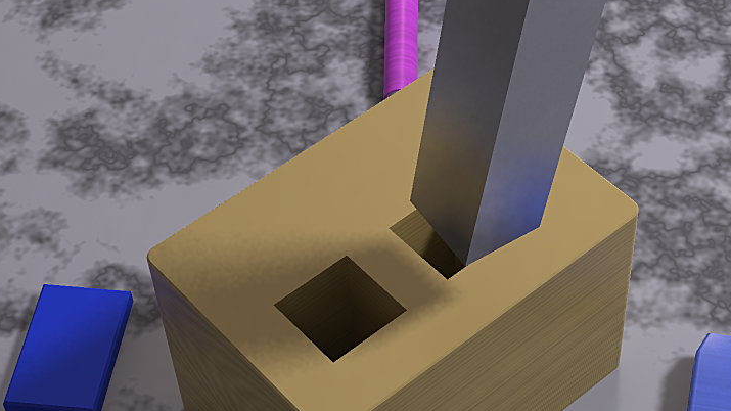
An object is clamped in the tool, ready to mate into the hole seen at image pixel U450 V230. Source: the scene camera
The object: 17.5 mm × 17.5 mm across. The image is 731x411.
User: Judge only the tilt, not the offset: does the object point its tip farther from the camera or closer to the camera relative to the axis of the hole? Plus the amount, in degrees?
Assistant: 3° farther

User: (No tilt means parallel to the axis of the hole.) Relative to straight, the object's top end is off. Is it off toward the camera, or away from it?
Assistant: toward

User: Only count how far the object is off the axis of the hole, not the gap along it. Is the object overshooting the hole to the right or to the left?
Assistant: right

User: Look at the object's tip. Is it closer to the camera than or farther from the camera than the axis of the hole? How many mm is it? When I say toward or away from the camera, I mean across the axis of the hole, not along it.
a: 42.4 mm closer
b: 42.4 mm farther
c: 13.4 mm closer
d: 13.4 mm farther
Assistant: c

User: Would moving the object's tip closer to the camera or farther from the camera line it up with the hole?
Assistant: farther

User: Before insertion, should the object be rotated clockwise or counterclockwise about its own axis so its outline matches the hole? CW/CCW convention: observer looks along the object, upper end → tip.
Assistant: counterclockwise

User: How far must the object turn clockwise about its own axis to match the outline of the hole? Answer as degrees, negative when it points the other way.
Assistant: -5

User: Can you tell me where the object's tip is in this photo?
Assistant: (474, 213)

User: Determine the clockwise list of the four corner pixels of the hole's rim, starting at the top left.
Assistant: (388, 228), (454, 183), (513, 232), (447, 279)

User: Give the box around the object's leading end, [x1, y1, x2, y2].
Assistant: [409, 163, 539, 266]

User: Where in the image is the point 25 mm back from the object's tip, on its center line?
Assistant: (495, 127)

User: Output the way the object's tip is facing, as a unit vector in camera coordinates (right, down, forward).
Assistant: [-0.12, 0.59, 0.80]

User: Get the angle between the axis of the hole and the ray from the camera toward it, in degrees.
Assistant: 40

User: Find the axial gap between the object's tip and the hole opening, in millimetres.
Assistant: 21.0

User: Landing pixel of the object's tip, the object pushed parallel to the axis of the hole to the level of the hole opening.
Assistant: (474, 282)
